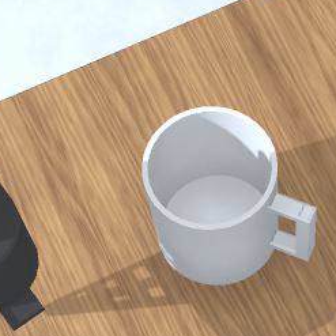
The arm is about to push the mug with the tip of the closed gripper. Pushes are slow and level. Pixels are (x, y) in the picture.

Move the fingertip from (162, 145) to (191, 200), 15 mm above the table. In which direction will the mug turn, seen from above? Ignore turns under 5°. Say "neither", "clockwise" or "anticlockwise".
anticlockwise
